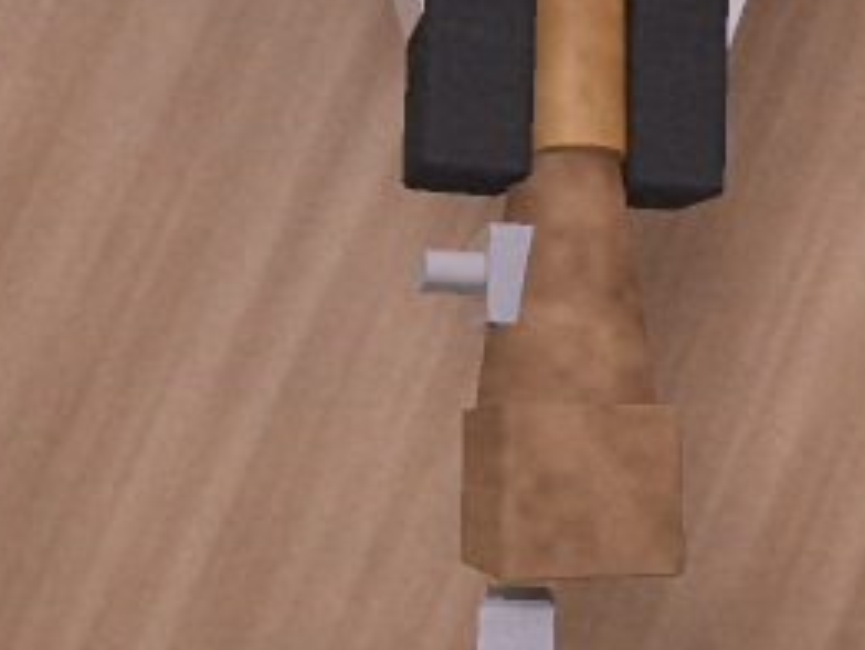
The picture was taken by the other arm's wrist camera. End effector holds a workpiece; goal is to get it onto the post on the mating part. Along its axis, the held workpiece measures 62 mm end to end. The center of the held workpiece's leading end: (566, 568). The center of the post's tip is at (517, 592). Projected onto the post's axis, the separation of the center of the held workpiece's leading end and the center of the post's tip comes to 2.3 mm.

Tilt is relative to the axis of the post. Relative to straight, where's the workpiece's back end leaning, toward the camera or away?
It's leaning away from the camera.
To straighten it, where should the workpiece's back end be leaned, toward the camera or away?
It should be leaned toward the camera.
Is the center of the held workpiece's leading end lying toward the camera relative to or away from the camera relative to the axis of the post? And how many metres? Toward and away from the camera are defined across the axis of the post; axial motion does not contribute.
toward, 0.0007 m
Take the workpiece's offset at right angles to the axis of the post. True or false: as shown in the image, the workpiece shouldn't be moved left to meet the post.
False
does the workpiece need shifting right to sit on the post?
no
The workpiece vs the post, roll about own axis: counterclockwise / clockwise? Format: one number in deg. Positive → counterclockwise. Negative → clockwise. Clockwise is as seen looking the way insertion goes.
+16
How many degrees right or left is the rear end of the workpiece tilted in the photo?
2° left.
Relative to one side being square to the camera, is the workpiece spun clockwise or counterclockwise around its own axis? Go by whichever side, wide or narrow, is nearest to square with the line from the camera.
counterclockwise
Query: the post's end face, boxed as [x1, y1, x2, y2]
[485, 585, 548, 600]
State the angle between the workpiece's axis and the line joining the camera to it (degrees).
83°
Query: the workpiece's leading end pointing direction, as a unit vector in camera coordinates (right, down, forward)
[0.00, 0.99, -0.13]
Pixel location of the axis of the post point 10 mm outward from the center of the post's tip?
(520, 474)
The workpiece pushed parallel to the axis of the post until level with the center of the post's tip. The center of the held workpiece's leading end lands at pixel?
(565, 596)
